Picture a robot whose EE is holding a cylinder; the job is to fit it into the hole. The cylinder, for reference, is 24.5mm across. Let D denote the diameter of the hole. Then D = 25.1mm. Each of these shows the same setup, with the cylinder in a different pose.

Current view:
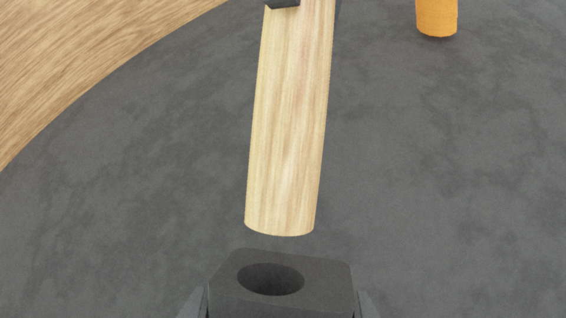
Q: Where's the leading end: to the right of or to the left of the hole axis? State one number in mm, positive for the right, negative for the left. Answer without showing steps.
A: +1.0

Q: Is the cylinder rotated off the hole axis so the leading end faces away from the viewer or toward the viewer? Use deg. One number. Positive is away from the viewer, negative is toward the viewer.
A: 0

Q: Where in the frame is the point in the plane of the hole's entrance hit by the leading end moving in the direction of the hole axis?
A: (273,274)

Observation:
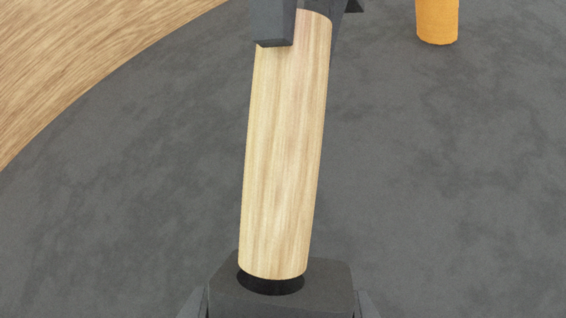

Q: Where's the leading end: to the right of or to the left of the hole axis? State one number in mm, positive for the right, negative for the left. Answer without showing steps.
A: 0.0

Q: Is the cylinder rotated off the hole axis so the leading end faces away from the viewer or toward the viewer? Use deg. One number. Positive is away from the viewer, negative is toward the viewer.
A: 0

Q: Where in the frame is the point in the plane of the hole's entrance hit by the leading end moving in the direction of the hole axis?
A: (270,277)

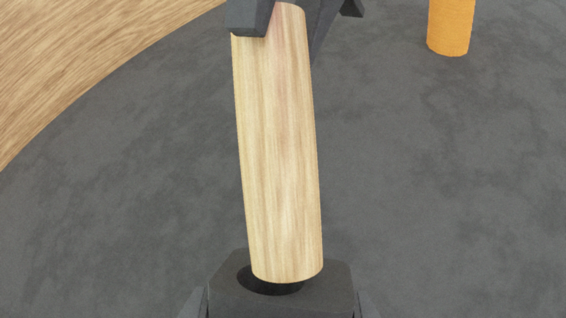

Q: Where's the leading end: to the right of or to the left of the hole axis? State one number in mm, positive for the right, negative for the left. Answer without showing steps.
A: +5.4

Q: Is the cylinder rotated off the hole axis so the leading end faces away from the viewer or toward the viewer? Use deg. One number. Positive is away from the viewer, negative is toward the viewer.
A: 0

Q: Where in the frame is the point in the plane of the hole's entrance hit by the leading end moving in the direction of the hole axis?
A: (285,283)

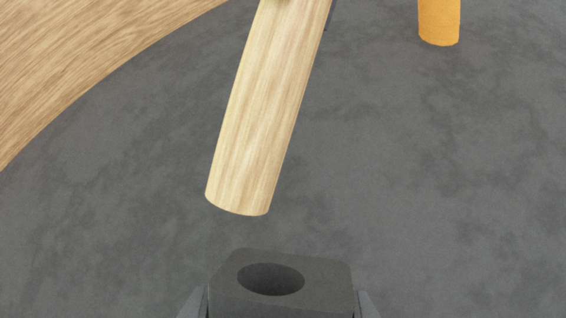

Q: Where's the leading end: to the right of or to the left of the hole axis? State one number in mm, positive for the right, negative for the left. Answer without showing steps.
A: -14.6

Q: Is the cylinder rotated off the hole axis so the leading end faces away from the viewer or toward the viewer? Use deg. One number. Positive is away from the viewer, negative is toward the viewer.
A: +5

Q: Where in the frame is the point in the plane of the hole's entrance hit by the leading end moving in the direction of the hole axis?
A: (233,262)

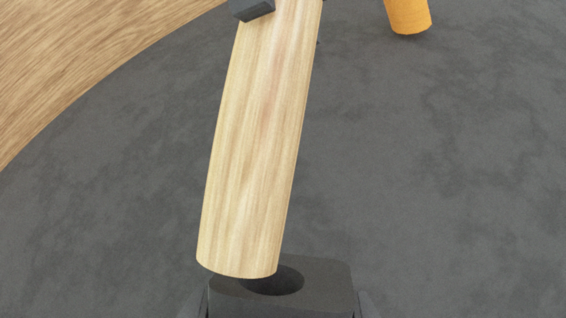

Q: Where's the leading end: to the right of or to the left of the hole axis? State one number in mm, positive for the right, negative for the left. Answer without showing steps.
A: -11.7

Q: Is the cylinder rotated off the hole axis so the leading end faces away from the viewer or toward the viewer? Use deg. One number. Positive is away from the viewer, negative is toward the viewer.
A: -7

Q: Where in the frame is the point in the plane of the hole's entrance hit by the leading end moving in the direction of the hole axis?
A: (234,297)

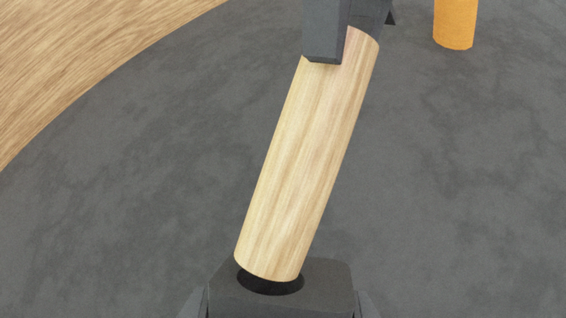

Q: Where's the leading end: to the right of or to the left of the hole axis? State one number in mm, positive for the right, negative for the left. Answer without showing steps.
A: -2.1

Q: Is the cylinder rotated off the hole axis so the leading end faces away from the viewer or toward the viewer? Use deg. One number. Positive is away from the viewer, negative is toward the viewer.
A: -1

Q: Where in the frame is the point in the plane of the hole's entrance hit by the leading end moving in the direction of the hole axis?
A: (265,275)

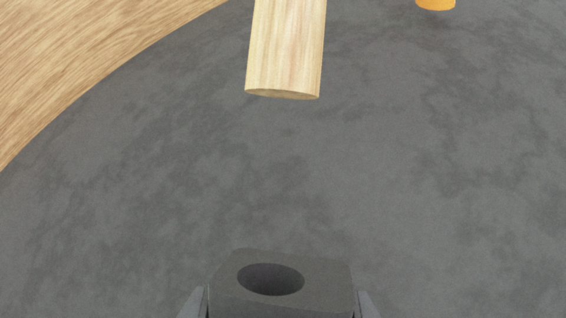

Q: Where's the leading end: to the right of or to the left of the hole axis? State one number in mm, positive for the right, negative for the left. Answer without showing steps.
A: -2.4

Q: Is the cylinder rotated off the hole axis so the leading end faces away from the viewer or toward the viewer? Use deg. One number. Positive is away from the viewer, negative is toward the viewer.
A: 0

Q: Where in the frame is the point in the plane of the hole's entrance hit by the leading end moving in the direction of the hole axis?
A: (264,276)

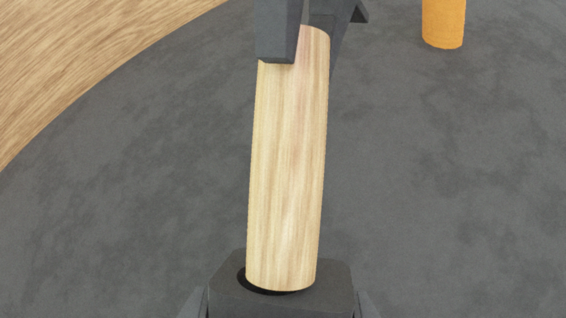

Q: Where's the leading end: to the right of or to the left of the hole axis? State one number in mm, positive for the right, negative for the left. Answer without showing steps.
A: +3.3

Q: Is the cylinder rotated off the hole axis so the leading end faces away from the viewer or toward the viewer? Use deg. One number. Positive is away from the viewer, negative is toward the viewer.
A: -6

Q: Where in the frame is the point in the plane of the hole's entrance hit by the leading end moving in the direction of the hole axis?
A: (279,282)
